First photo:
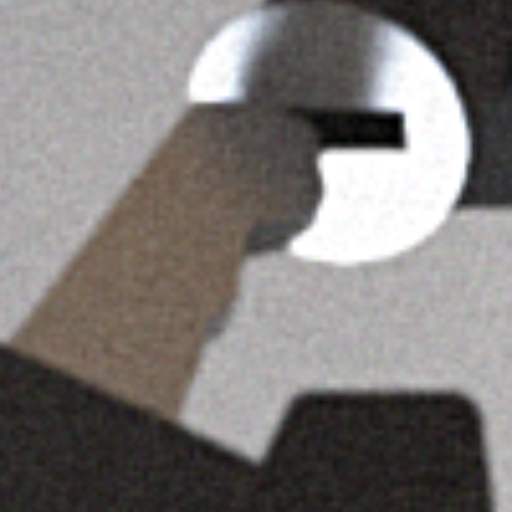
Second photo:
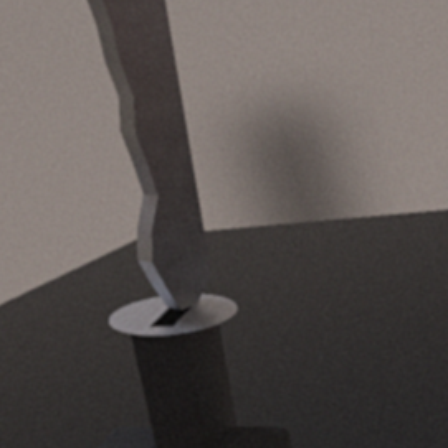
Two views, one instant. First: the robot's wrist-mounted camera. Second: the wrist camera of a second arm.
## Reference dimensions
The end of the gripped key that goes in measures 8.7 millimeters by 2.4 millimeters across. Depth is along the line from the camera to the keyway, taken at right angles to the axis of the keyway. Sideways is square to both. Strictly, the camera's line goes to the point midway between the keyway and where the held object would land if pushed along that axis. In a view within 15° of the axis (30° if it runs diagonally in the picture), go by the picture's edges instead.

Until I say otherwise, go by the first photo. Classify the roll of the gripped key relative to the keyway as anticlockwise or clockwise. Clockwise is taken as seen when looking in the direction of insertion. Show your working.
Across its tip, its midline runs from [257, 119] to [302, 141]
Matched to the keyway, that would run from [256, 130] to [304, 130]
So it's rolled about 29° clockwise
Answer: Clockwise
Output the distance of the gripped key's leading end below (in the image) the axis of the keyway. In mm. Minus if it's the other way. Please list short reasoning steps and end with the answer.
Tip at [280, 130], keyway at [327, 132]
Gap along the axis ≈ 0.2 mm
Pushed straight in, it lands at [280, 129]
Its miss has a component of 2.9 px toward the top of the picture
Scale that way ≈ 17.63 px/mm
Offset = 2.9 / 17.63 = 0.2 mm
Answer: -0.2
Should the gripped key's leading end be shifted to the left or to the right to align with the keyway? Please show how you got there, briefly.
Tip at [280, 130], keyway at [327, 132]
Gap along the axis ≈ 0.2 mm
Pushed straight in, it lands at [280, 129]
Its miss has a component of 46.5 px to the left
Scale that way ≈ 18.34 px/mm
Offset = 46.5 / 18.34 = 2.5 mm
Answer: Right
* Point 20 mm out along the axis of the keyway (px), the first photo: [234, 286]
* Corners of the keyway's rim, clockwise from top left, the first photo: [240, 108], [408, 108], [414, 156], [248, 157]
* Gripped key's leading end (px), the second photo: [182, 305]
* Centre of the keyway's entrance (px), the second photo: [174, 313]
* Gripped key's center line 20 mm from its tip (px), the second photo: [150, 133]
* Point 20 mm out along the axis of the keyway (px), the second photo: [139, 139]
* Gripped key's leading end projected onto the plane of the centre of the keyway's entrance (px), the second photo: [182, 306]
